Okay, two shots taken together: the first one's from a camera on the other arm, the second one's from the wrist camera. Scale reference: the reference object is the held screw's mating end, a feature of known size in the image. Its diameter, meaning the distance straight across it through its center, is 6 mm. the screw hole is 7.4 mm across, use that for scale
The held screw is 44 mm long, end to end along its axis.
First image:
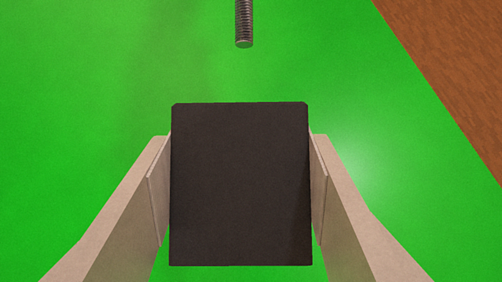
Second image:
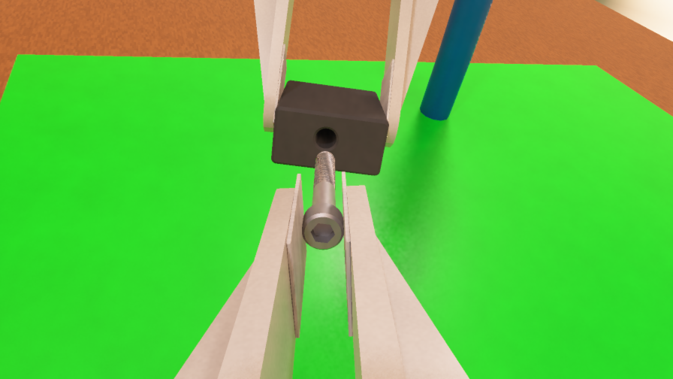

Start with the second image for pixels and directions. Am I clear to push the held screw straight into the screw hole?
Yes. It's lined up and straight, so guide it straight in.
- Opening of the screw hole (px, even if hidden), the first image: (244, 108)
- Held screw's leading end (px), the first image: (244, 45)
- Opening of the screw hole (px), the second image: (325, 139)
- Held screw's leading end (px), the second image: (325, 159)
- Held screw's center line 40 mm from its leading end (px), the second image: (323, 223)
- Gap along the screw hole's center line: 2.1 cm
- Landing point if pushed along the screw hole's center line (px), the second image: (325, 138)
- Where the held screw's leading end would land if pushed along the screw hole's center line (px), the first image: (244, 108)
